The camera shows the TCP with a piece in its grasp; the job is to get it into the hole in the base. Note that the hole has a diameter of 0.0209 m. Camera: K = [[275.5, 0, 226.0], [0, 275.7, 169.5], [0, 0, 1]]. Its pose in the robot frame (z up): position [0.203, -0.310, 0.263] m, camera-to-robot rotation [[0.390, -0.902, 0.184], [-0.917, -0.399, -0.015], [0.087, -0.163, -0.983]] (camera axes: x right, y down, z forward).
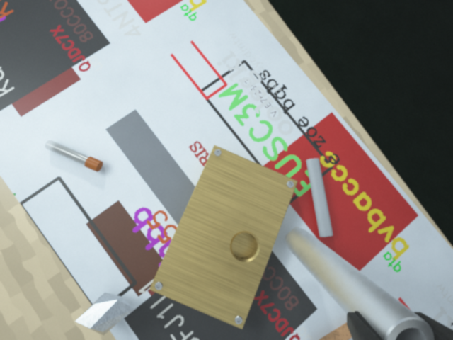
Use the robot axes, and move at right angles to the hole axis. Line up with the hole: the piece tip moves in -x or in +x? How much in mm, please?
20.5 mm -x

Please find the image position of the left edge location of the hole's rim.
[231, 246]

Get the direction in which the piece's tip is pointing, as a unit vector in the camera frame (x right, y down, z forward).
[-0.09, -0.07, 0.99]

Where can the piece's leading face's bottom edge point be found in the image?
[297, 253]

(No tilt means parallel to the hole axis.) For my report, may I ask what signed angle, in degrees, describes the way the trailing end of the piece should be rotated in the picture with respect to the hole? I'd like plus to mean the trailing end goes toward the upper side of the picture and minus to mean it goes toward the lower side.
+13°

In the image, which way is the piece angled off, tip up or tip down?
Tip up

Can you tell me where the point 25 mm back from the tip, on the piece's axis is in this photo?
[310, 252]

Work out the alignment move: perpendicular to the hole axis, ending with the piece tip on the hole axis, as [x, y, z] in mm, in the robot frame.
[-20.5, 37.2, 0.0]

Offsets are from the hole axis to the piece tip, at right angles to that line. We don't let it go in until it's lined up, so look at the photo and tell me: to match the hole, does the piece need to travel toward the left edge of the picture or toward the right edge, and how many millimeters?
Toward the left edge, 42.2 mm

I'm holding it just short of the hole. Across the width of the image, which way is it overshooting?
To the right.

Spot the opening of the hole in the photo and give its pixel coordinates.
[245, 246]

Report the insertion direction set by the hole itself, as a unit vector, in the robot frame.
[0.00, 0.00, -1.00]

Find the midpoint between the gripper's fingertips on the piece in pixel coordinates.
[383, 317]

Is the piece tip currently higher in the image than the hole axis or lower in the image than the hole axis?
Higher

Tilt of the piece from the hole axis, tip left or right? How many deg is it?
0°

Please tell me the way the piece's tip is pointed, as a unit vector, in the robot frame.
[0.21, 0.10, -0.97]

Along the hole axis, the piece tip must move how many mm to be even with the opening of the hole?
Can't tell exactly from nearly end-on: roughly 0 to 8 mm. A side view would settle it.

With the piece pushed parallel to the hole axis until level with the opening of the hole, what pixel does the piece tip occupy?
[296, 240]

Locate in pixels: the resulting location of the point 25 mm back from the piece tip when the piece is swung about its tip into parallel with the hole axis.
[310, 243]

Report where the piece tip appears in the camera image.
[298, 240]

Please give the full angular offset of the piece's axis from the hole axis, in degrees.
13
